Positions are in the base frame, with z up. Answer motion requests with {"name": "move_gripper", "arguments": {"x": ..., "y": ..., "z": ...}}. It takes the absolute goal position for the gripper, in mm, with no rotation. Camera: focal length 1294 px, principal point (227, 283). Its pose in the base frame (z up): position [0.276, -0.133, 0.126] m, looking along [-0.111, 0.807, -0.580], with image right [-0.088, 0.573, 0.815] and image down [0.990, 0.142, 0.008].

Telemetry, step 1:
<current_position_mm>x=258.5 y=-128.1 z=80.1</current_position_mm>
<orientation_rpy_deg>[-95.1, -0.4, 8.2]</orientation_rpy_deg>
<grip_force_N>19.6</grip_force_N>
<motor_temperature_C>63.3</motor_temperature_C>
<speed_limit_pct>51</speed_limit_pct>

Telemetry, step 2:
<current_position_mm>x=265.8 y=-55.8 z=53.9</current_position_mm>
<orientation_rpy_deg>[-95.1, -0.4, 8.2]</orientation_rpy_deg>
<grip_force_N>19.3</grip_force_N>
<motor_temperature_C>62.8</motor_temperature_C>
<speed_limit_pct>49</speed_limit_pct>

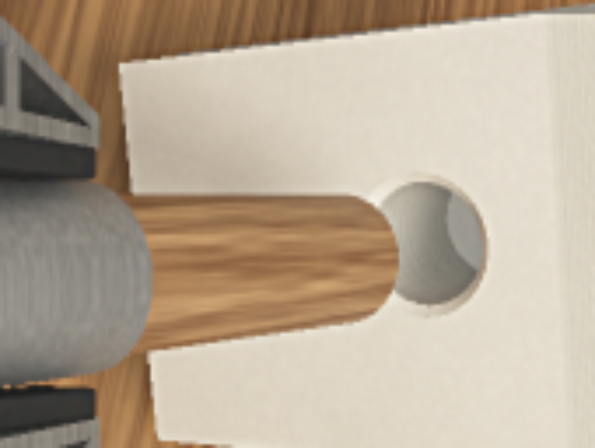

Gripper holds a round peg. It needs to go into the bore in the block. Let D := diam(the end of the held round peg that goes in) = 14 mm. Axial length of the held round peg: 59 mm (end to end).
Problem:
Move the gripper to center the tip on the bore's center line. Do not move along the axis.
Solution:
{"name": "move_gripper", "arguments": {"x": 266.9, "y": -55.5, "z": 54.2}}
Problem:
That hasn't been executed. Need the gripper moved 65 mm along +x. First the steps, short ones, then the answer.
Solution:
Now at x=265.8 y=-55.8 z=53.9
Move by x=65.0 y=0.0 z=0.0
x: 265.8 + 65.0 = 330.8
y: -55.8 + 0.0 = -55.8
z: 53.9 + 0.0 = 53.9
Answer: {"name": "move_gripper", "arguments": {"x": 330.8, "y": -55.8, "z": 53.9}}
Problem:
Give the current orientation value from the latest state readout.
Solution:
[-95.1, -0.4, 8.2]
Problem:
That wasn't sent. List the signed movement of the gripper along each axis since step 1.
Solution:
x=7.3 y=72.3 z=-26.2
